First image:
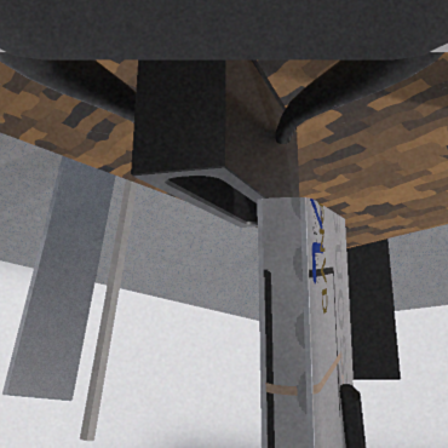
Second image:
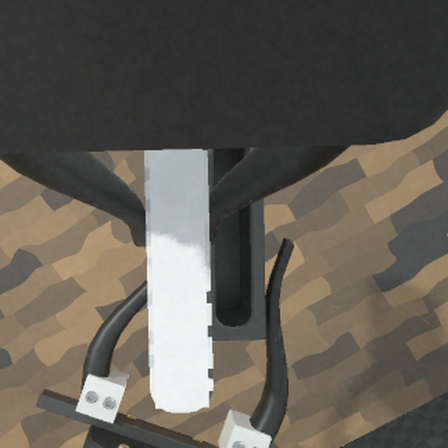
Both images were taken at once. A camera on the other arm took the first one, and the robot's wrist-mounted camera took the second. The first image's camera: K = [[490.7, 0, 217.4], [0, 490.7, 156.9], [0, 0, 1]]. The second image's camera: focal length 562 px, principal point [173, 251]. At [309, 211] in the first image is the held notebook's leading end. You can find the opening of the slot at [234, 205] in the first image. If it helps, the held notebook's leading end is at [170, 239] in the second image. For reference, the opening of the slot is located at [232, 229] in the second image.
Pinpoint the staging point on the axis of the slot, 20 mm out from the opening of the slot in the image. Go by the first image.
[234, 268]
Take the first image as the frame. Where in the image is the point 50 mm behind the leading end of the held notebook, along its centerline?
[316, 390]
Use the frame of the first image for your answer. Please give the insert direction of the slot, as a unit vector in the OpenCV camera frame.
[0.01, -0.96, 0.29]
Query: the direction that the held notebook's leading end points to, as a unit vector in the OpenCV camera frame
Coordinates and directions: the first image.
[0.00, -0.98, 0.20]
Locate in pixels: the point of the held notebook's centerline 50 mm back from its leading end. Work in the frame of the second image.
[172, 235]
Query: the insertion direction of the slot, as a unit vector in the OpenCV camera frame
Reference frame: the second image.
[0.00, -0.09, 1.00]
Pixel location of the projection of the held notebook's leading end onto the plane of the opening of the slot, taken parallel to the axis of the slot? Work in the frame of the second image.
[170, 239]
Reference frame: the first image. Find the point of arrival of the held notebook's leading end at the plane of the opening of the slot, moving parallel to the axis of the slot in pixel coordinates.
[309, 199]
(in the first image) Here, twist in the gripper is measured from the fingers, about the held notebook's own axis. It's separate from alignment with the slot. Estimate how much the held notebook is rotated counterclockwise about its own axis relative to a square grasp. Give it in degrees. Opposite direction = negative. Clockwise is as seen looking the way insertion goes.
0
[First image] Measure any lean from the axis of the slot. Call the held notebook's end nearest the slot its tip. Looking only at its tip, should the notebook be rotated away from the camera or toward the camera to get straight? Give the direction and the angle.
Away from the camera, 6°
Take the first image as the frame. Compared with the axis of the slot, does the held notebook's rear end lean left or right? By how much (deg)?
0°
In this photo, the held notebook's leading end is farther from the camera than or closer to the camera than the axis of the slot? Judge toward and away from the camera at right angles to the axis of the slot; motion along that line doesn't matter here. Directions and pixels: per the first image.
Closer
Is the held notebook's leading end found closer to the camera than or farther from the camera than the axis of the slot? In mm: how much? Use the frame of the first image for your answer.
Closer, 9.2 mm
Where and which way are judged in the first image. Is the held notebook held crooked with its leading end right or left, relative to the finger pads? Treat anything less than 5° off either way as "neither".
neither
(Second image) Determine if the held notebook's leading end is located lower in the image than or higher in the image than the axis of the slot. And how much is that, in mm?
Lower, 3.7 mm
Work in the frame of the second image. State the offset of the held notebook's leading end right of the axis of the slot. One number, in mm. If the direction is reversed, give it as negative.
-24.9
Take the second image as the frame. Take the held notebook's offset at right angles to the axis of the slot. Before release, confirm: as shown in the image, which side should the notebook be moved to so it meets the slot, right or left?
Right
